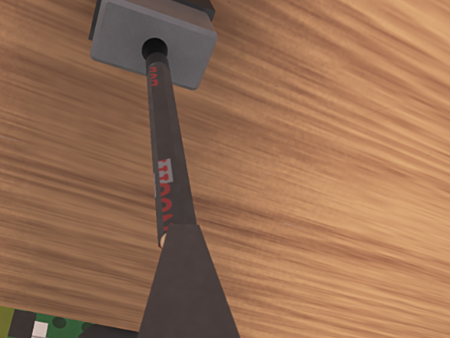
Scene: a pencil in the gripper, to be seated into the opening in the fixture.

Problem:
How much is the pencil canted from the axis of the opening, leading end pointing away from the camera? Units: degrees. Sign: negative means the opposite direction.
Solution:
-1
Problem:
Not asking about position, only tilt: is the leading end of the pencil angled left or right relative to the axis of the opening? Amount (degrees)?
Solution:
0 deg
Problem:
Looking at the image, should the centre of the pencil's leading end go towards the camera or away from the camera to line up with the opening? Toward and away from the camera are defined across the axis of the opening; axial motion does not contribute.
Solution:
towards
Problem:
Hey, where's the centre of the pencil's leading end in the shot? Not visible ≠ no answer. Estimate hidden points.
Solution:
[156, 62]
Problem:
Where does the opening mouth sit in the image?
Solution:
[154, 51]
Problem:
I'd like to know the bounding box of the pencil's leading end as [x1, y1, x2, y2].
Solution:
[148, 54, 165, 71]
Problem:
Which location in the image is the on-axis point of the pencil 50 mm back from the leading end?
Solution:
[165, 132]
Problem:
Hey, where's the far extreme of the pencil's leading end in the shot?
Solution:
[157, 71]
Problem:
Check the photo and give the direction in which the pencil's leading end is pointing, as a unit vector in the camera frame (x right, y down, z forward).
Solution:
[-0.09, -0.63, 0.77]
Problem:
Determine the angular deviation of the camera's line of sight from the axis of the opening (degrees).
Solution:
19 deg
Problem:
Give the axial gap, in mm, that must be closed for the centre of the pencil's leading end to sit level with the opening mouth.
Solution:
3 mm
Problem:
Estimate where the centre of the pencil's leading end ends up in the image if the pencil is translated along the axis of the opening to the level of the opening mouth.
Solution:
[156, 60]
